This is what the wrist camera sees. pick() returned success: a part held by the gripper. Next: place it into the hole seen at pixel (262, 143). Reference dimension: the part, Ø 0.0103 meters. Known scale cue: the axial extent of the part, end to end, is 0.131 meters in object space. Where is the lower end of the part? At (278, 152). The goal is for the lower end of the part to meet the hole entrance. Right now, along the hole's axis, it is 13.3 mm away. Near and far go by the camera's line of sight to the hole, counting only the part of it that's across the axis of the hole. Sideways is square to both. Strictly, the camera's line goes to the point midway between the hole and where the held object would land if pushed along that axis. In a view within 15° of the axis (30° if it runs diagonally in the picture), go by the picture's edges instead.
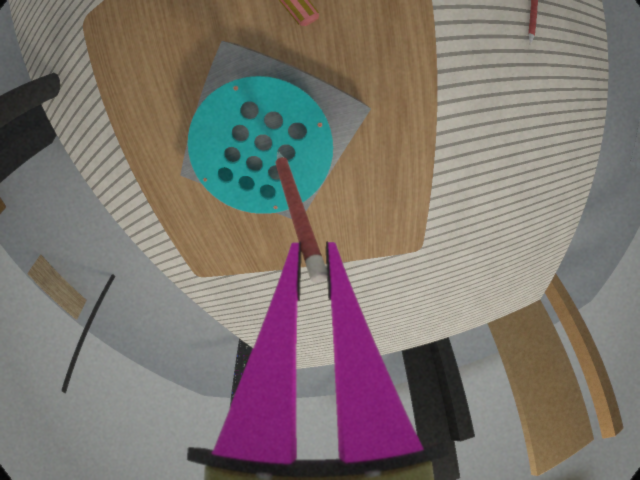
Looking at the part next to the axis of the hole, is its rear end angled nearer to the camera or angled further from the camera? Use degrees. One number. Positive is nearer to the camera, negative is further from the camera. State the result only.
-2
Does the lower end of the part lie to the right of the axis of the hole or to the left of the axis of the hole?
Right
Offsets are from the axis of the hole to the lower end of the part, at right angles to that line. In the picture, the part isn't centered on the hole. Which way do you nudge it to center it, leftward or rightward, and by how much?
Leftward, 17 mm
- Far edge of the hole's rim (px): (259, 151)
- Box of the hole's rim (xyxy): [253, 134, 272, 151]
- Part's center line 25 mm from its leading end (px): (283, 167)
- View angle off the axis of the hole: 22°
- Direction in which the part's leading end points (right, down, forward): [-0.29, -0.75, 0.59]
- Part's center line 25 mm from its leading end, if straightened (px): (274, 163)
